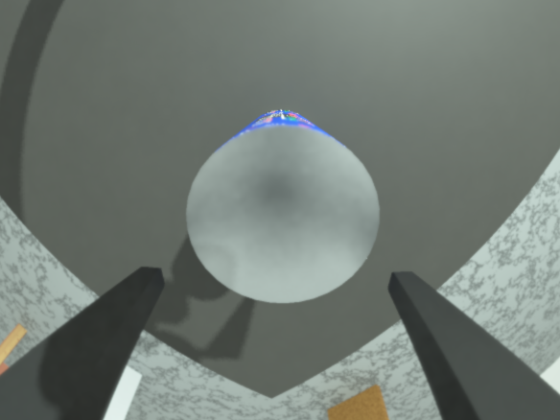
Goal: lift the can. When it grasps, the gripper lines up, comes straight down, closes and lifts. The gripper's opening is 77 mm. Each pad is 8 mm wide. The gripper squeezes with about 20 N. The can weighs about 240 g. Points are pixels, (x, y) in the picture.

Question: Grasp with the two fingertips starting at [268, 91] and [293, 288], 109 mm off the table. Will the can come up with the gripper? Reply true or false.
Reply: true
